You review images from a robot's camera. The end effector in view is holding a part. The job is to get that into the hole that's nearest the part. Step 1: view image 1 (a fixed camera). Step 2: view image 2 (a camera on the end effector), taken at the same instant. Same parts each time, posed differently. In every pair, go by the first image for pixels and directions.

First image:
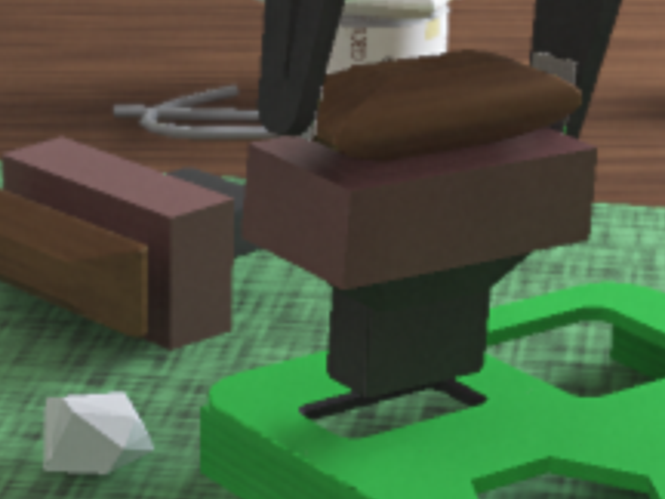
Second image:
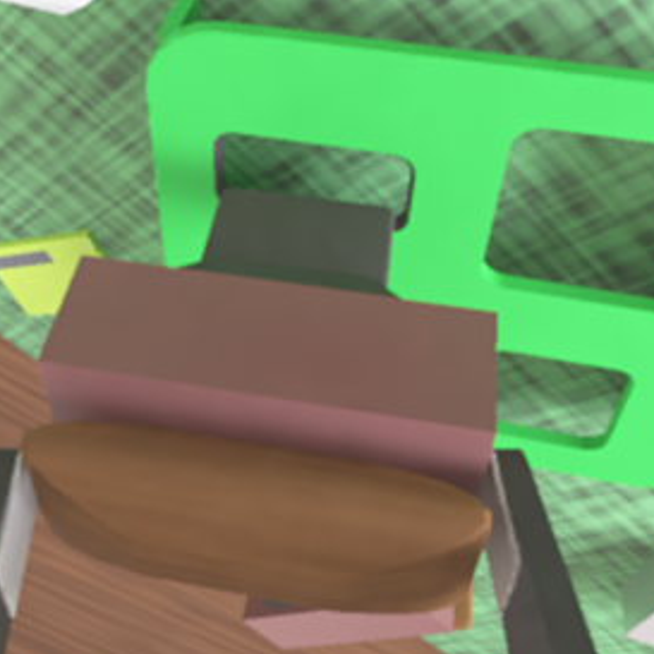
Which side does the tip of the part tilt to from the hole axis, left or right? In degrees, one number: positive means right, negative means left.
-2
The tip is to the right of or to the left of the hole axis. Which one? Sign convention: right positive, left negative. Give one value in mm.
+2.0
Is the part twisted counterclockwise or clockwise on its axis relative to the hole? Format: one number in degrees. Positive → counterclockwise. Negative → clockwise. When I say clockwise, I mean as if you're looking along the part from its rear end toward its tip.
0
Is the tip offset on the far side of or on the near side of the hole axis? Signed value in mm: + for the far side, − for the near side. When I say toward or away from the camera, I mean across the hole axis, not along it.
-1.6
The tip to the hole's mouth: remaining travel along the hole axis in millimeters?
7.0 mm

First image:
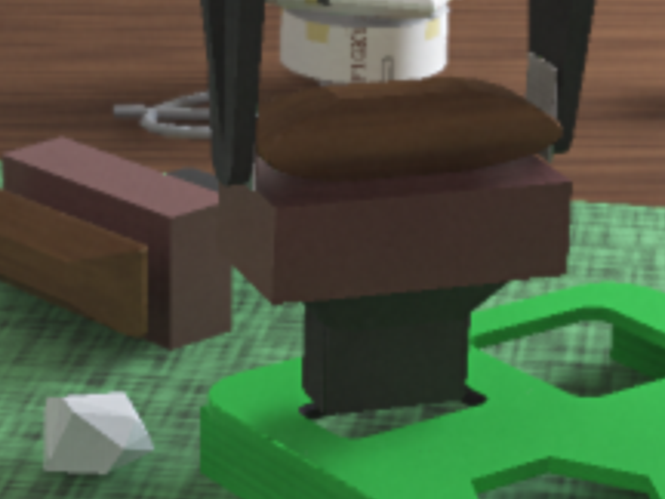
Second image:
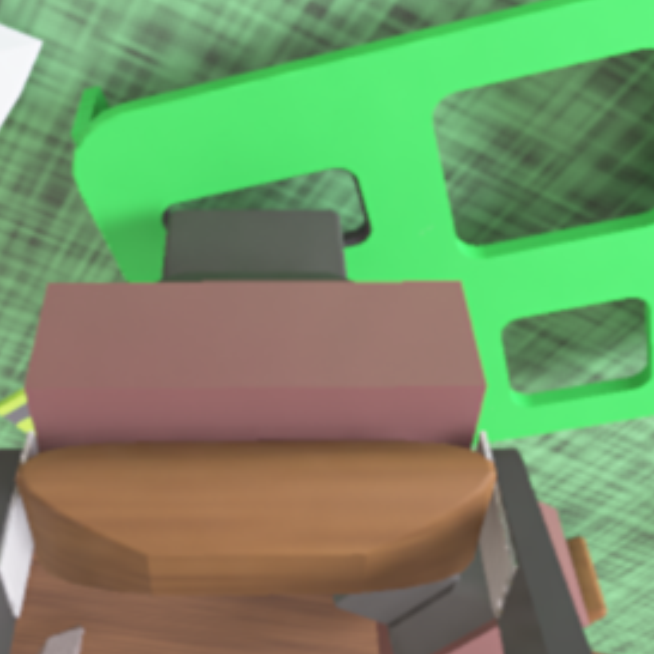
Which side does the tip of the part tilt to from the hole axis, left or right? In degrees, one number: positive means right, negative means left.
0
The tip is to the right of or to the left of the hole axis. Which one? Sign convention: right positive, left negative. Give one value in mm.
-1.9
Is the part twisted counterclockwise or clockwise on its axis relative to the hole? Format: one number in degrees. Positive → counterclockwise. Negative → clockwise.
-16
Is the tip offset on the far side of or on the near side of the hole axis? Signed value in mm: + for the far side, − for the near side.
-1.4
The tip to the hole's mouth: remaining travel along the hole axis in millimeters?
2.1 mm

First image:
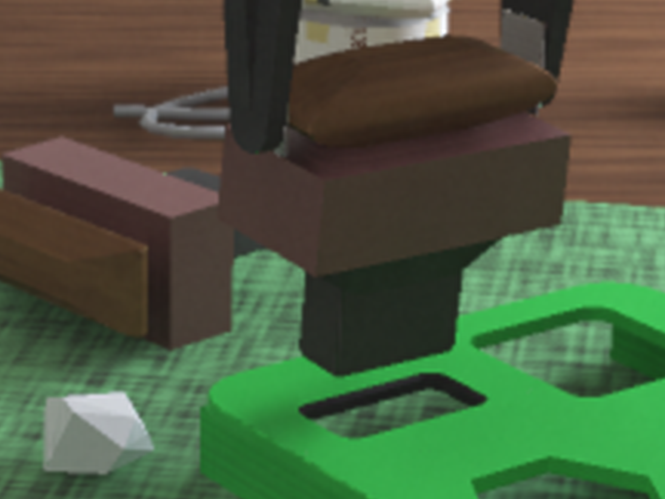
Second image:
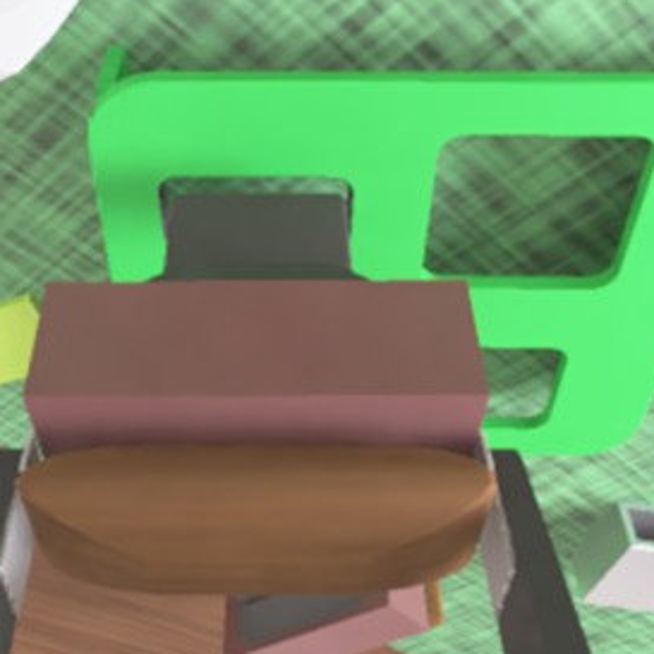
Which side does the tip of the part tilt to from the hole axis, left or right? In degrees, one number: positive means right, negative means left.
-3
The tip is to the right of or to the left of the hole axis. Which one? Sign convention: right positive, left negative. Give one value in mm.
-3.6
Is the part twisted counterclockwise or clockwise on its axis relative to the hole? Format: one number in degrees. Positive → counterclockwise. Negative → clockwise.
0
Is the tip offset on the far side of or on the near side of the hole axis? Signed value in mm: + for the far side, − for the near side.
+5.8
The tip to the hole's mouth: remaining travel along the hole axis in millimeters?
8.1 mm

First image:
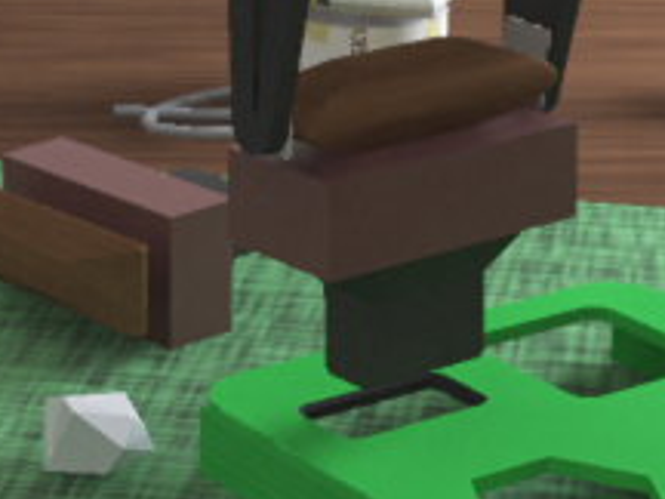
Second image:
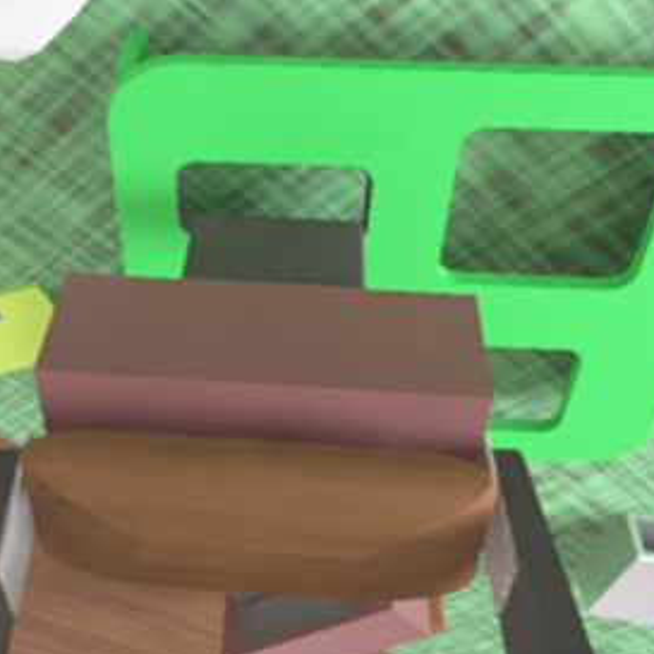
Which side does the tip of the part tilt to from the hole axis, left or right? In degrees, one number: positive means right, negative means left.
+3
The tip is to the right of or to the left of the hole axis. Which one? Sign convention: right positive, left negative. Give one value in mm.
+2.0
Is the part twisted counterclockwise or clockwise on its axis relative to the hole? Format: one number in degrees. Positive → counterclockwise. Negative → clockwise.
0
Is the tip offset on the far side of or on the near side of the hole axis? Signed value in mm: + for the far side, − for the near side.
-0.7
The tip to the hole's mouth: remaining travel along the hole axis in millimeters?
8.5 mm

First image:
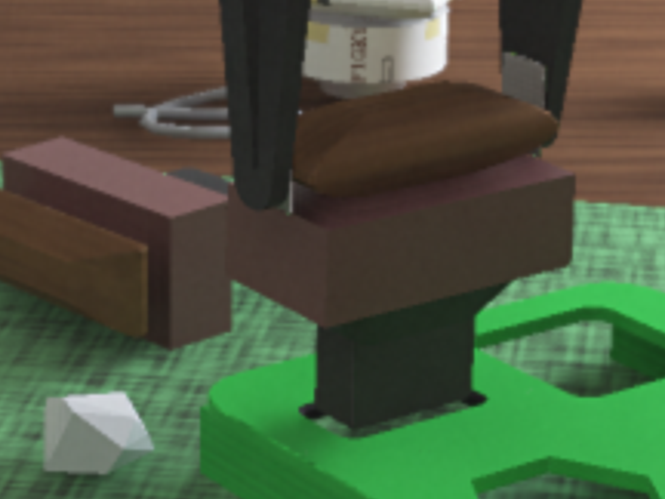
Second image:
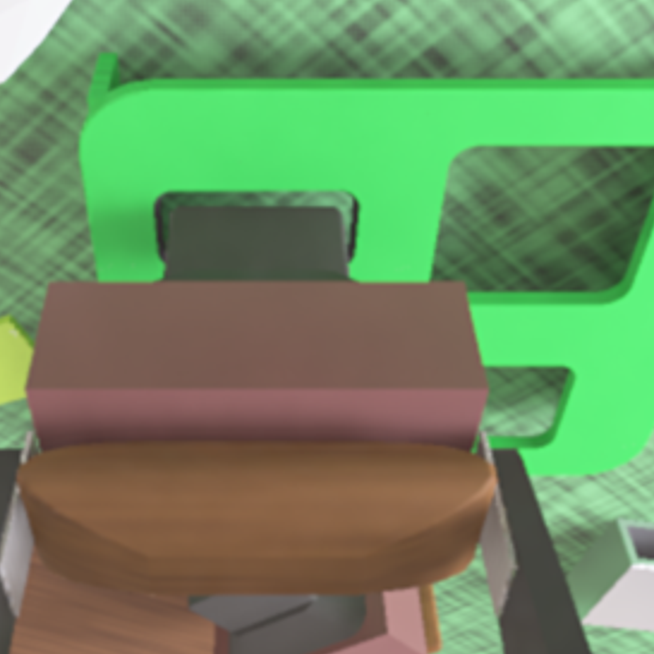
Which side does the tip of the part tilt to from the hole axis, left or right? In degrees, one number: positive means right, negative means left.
0
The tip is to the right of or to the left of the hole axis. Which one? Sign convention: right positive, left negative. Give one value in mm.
0.0
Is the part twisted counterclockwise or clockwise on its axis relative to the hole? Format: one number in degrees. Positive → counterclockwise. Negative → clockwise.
0
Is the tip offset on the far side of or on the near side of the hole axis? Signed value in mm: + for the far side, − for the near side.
0.0
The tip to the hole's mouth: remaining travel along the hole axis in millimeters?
0.1 mm
